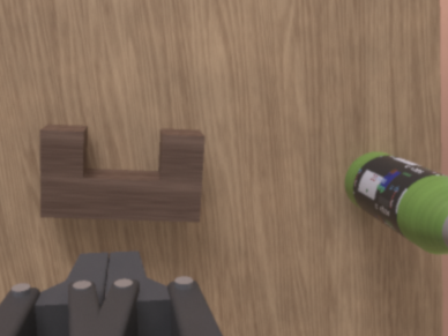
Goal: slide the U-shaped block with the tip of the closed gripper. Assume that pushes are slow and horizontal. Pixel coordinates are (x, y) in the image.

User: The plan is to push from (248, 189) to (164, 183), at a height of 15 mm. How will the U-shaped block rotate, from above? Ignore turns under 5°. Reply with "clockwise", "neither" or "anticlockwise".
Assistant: neither
